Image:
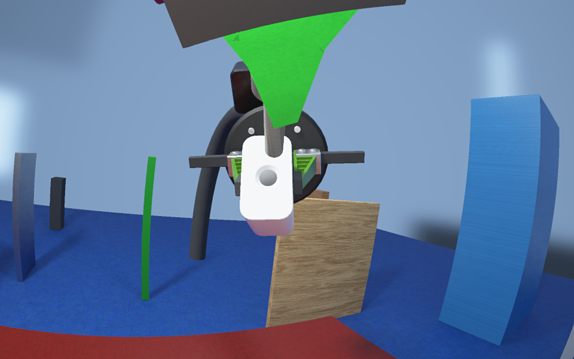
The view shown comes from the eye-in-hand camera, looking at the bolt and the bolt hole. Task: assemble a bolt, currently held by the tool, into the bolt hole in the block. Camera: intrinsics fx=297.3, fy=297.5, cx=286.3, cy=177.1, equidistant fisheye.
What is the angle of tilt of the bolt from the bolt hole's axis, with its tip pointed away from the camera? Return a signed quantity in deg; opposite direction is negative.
-3
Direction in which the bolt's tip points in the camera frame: [-0.05, 0.44, 0.90]

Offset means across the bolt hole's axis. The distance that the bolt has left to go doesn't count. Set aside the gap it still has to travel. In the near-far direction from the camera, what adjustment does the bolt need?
Move it nearer the camera.

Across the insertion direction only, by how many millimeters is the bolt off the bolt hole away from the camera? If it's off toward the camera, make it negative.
+1.4 mm
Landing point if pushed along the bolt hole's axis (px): (277, 171)
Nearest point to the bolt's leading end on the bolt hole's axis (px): (262, 155)
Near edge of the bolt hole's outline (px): (269, 184)
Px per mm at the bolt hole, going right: 2.0
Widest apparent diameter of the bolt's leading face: 18 px
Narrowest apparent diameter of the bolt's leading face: 15 px
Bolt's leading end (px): (274, 150)
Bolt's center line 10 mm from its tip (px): (274, 137)
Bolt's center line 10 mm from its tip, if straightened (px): (272, 138)

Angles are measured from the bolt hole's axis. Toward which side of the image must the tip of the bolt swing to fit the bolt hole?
Right

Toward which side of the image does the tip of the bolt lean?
Left
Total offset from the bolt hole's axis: 0.0053 m
